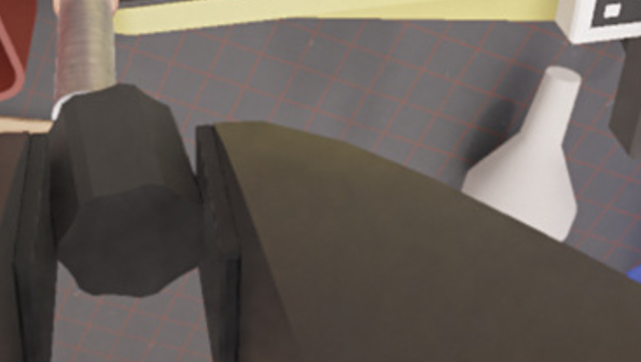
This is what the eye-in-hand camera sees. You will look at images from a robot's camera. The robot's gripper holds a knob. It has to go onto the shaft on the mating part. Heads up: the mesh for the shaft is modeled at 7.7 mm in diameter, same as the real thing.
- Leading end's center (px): [109, 137]
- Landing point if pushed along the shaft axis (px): [108, 100]
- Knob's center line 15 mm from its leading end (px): [131, 231]

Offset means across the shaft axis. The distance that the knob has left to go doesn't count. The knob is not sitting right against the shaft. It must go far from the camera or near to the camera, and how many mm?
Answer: Far from the camera, by 2.4 mm.
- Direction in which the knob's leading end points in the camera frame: [-0.17, -0.54, 0.82]

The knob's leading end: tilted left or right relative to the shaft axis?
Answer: Left

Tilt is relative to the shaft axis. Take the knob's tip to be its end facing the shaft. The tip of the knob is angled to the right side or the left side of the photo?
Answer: It is angled to the left side.

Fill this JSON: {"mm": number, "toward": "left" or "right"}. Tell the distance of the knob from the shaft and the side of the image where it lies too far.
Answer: {"mm": 2.9, "toward": "right"}
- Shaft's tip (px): [84, 116]
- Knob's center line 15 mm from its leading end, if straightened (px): [112, 237]
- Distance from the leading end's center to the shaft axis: 3.8 mm
